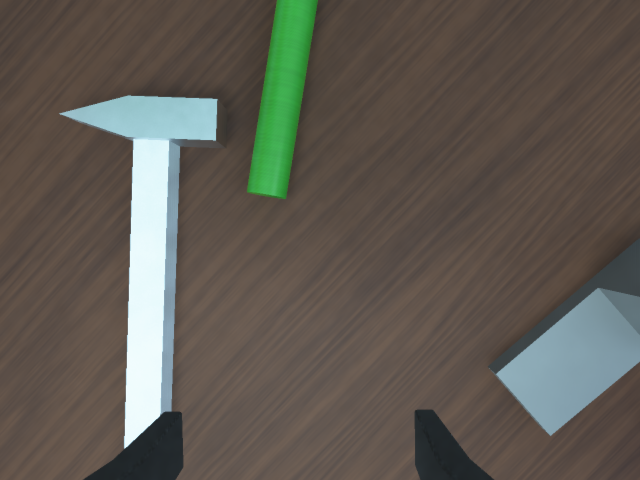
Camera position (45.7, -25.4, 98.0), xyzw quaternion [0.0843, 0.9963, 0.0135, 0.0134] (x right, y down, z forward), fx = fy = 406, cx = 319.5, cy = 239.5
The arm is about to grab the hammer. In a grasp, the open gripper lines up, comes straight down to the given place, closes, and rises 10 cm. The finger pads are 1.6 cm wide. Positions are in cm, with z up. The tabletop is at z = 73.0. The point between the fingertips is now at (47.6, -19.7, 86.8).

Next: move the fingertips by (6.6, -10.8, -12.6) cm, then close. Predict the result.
It's held firmly, and lifts cleanly.

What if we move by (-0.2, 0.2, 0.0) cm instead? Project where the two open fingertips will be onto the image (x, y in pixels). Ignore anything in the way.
(191, 447) and (423, 446)
